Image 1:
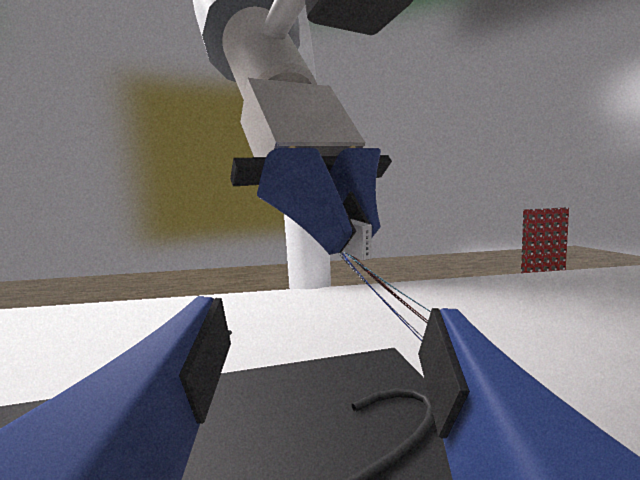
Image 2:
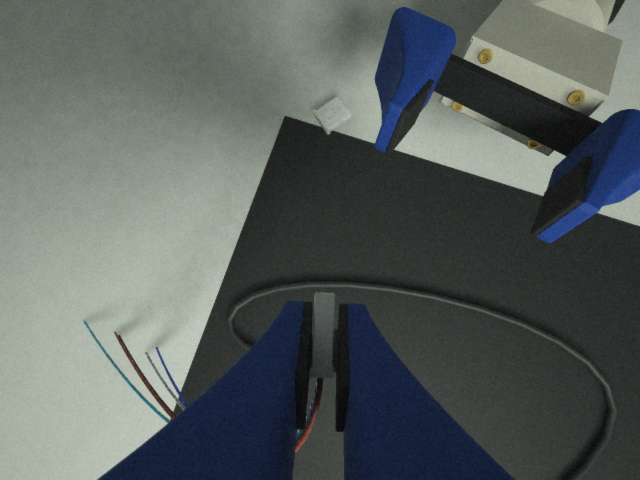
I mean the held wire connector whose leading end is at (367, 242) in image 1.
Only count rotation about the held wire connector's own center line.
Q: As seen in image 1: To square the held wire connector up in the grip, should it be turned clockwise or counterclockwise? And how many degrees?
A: clockwise, 3°
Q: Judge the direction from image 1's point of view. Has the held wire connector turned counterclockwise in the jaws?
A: yes
